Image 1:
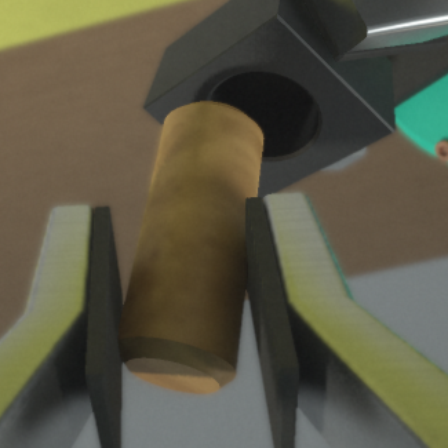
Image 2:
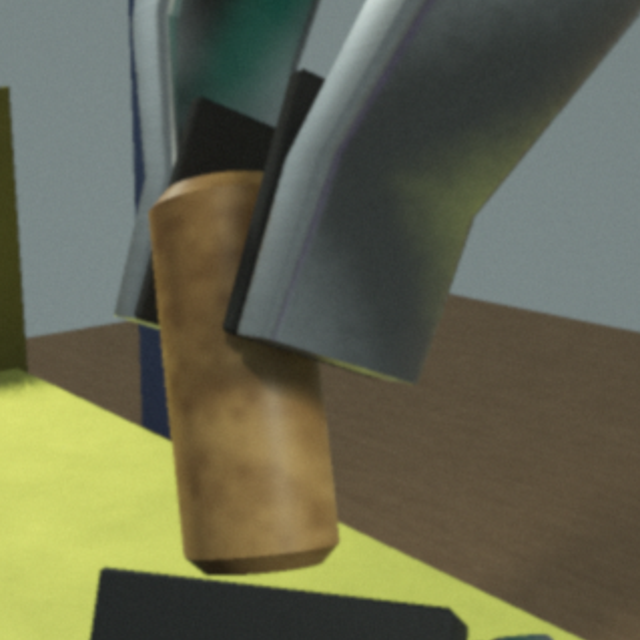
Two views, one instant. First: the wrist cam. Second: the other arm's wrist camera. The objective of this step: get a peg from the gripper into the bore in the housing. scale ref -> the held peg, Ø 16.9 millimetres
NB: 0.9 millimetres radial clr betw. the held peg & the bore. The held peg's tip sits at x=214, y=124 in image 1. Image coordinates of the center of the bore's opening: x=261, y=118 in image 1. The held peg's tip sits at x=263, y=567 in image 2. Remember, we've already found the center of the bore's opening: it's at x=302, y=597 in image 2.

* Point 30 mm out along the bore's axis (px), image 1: x=238, y=253
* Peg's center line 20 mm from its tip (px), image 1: x=196, y=230
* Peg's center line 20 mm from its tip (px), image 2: x=243, y=383
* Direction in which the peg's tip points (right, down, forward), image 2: [0.10, 0.99, -0.07]
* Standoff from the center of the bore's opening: 2.9 mm
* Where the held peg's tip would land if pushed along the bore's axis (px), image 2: x=260, y=594
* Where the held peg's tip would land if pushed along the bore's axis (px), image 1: x=217, y=113
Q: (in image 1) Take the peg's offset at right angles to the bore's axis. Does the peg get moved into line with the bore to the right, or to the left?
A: right
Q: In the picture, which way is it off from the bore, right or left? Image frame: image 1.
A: left
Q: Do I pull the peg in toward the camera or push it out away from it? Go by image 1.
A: Pull it in toward the camera, 1.2 mm.
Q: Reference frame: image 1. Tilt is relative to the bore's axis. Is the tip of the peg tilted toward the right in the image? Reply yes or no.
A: no
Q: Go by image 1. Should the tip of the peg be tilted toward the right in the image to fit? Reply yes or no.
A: yes
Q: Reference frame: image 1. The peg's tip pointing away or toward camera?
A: toward
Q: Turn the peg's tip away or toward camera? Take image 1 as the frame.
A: away
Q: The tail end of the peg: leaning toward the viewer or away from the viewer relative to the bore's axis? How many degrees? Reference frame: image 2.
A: 10° toward
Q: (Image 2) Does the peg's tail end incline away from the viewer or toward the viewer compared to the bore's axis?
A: Toward
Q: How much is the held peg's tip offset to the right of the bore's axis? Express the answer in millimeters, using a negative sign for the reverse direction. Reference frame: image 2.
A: -4.4
